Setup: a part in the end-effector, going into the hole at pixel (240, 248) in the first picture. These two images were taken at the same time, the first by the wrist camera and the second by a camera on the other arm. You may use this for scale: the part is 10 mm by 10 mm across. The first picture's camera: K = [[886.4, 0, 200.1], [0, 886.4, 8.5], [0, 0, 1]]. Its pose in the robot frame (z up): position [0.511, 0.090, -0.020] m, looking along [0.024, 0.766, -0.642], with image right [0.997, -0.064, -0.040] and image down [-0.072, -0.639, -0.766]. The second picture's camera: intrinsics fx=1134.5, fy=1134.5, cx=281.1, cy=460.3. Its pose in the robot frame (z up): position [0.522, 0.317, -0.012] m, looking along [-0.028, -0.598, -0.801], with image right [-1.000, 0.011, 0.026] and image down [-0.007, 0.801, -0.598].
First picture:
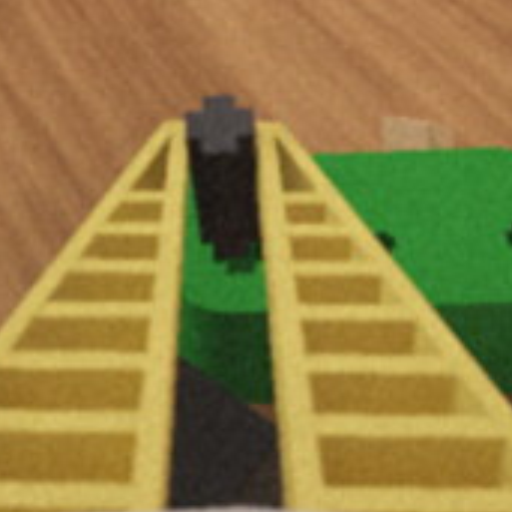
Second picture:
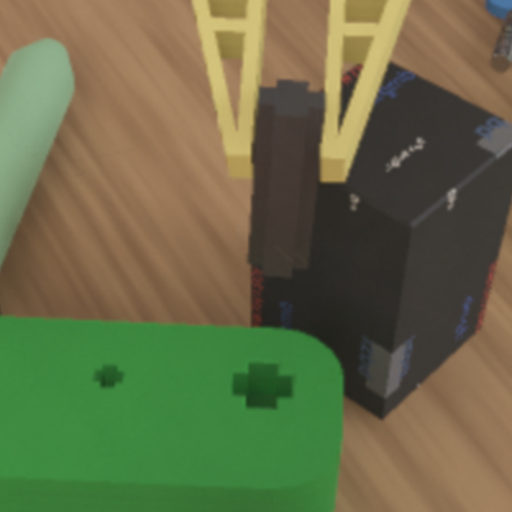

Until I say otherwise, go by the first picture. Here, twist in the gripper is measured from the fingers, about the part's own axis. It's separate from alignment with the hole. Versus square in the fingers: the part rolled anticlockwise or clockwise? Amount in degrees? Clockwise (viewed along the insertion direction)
2 degrees anticlockwise
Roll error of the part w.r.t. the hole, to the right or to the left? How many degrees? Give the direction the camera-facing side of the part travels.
0 degrees
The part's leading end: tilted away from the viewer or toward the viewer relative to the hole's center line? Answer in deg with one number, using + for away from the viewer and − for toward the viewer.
6
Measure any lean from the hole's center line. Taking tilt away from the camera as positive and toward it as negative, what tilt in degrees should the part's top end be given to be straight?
+6°
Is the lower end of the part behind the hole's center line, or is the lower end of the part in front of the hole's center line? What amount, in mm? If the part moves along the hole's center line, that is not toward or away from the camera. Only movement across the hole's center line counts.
10.4 mm in front
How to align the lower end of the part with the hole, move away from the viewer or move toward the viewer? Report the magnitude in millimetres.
10.4 mm away
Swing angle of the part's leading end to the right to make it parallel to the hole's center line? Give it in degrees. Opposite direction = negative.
-2
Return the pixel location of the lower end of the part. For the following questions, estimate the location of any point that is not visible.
[231, 230]
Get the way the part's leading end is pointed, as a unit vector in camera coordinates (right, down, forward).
[0.08, 0.70, 0.71]
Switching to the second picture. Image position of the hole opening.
[262, 383]
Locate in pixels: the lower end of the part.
[277, 257]
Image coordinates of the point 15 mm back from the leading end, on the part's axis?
[284, 180]
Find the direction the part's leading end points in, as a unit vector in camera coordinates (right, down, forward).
[-0.07, 0.67, 0.74]
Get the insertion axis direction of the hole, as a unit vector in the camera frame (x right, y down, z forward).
[-0.03, 0.60, 0.80]
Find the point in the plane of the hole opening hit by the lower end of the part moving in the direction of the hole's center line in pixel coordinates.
[275, 340]
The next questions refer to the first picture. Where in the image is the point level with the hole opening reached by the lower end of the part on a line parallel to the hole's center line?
[233, 297]
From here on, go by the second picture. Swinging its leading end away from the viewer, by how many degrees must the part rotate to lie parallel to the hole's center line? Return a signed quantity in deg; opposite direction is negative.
5
